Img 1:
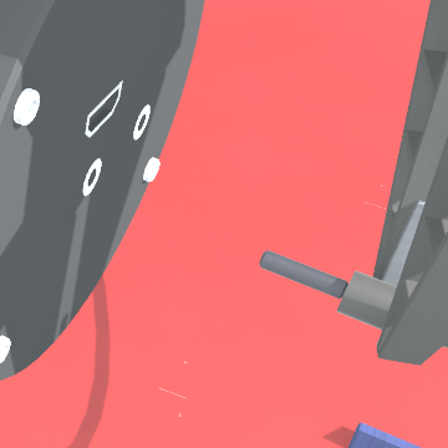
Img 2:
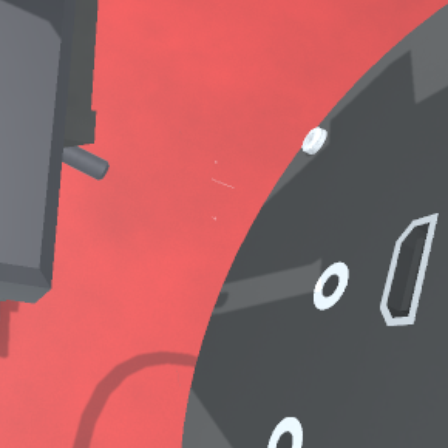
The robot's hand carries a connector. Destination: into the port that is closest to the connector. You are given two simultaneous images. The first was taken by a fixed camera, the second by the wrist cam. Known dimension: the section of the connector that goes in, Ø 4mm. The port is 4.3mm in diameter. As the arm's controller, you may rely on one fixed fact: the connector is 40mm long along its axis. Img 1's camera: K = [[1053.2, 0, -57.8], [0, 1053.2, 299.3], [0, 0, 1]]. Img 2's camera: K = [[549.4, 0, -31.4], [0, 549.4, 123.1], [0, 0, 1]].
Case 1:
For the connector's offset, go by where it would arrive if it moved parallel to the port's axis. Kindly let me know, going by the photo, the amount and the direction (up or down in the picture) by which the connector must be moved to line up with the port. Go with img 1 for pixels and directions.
Up, 2.8 mm
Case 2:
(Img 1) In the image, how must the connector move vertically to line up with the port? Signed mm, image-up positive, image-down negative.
+2.8 mm
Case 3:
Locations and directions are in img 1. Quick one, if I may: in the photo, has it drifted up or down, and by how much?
Down, 2.8 mm
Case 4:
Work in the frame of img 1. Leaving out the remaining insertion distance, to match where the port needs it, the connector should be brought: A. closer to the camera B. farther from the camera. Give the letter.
A
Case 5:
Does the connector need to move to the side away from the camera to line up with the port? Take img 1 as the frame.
No
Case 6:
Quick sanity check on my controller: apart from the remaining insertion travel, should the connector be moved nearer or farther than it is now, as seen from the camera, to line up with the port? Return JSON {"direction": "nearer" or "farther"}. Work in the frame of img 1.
{"direction": "nearer"}
